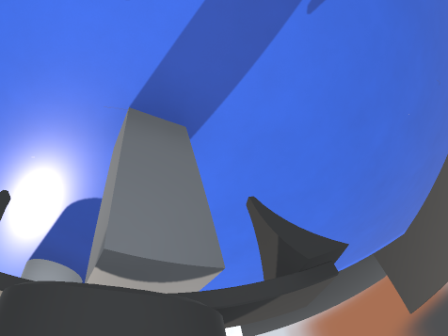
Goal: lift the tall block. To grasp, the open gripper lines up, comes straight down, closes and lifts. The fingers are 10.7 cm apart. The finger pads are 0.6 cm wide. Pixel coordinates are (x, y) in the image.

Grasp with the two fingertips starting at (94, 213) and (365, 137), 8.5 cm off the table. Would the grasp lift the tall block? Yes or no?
No
